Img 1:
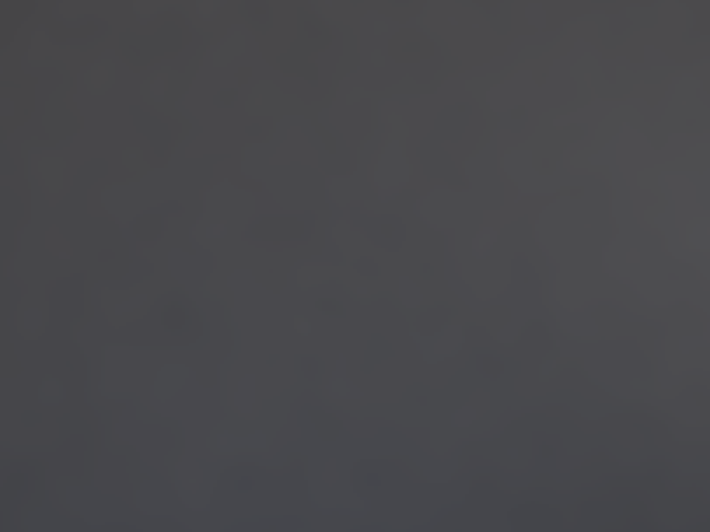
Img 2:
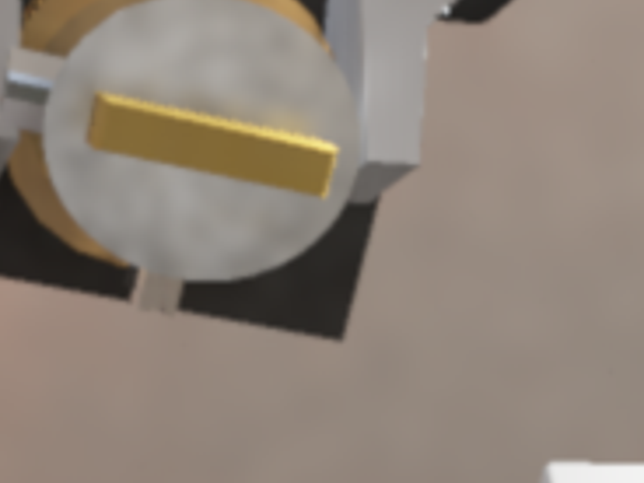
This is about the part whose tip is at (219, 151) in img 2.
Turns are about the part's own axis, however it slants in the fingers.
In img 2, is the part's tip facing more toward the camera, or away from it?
toward
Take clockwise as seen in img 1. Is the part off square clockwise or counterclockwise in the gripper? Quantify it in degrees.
counterclockwise, 7.7°
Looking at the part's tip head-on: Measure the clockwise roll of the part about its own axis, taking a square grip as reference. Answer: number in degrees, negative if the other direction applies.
7.7
